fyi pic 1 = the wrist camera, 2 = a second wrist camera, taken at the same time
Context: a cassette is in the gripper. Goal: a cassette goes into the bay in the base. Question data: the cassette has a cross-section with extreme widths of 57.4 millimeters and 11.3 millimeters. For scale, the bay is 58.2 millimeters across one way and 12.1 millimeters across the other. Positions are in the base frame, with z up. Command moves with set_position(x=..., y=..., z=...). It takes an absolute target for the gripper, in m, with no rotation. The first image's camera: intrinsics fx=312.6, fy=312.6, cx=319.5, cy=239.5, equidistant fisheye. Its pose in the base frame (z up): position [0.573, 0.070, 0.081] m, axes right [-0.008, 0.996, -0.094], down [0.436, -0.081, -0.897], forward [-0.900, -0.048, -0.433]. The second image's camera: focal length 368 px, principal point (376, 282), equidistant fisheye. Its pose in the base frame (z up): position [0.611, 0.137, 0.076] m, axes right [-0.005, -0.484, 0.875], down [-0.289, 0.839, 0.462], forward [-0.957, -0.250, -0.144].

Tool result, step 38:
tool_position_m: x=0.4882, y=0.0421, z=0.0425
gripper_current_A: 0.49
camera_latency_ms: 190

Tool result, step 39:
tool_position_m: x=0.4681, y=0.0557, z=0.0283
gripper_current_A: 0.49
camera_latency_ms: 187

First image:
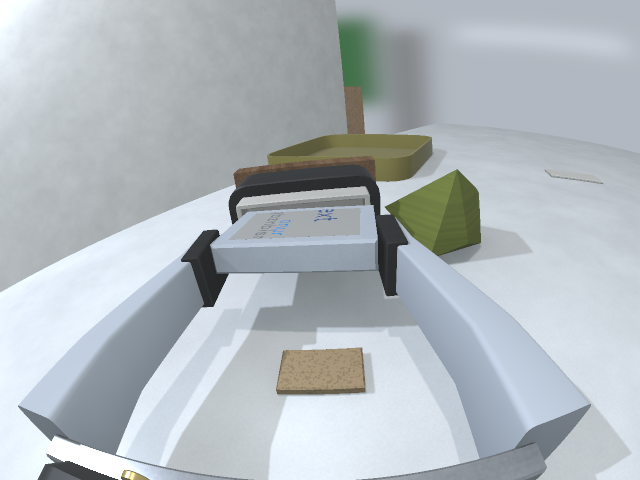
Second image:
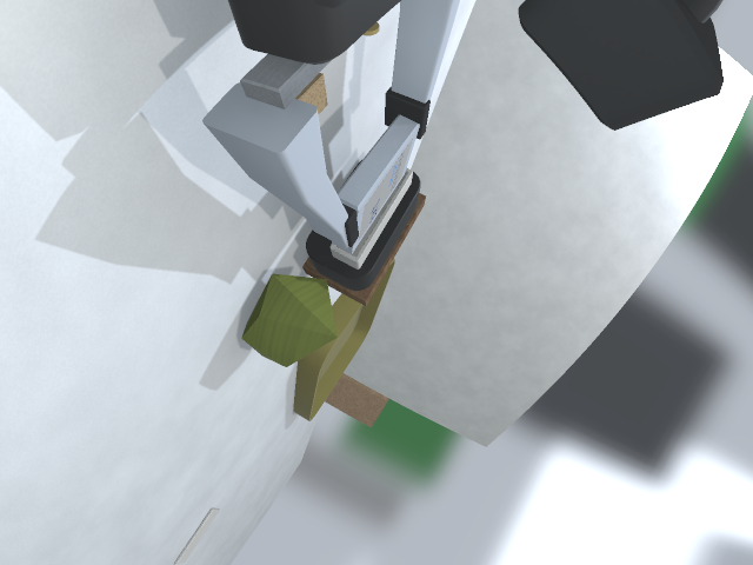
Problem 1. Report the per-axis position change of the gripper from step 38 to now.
x=-0.0201, y=0.0136, z=-0.0142
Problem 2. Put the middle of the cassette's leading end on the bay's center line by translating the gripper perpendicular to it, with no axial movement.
set_position(x=0.4681, y=0.0525, z=0.0283)
